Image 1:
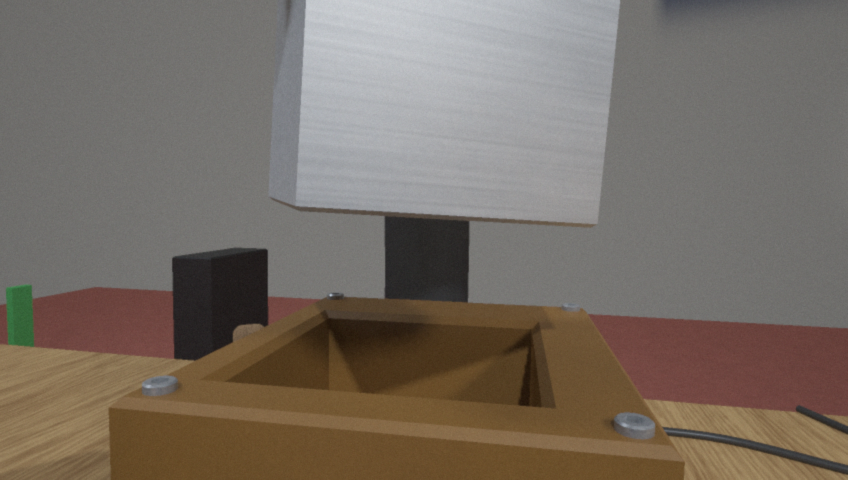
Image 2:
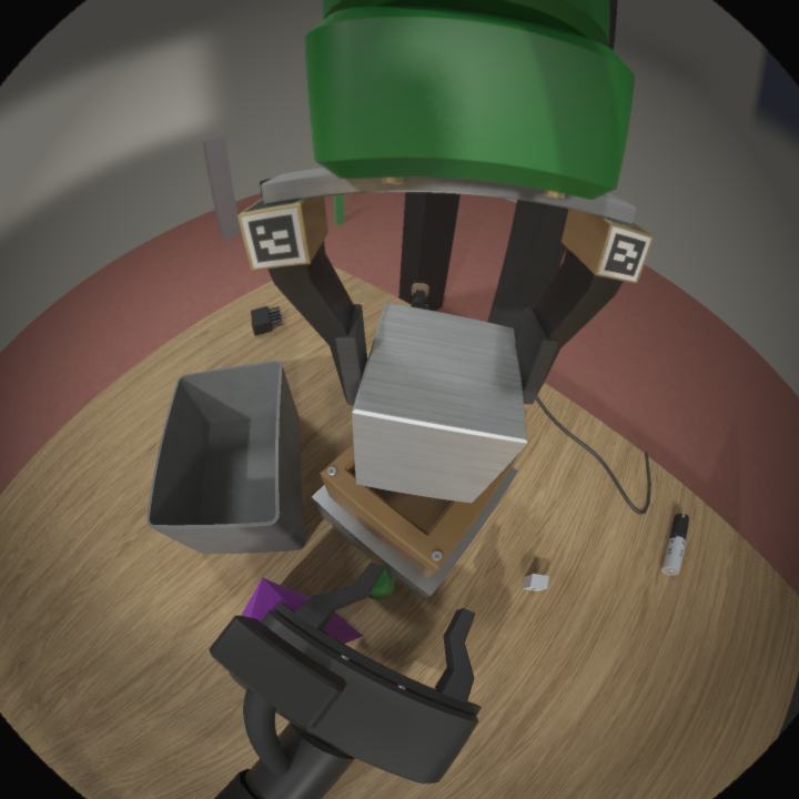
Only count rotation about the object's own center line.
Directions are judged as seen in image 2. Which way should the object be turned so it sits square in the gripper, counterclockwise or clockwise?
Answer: counterclockwise
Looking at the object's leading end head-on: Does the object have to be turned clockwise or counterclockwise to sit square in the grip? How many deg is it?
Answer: clockwise, 8 degrees
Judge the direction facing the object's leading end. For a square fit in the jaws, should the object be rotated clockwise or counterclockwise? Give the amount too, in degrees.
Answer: clockwise, 8 degrees
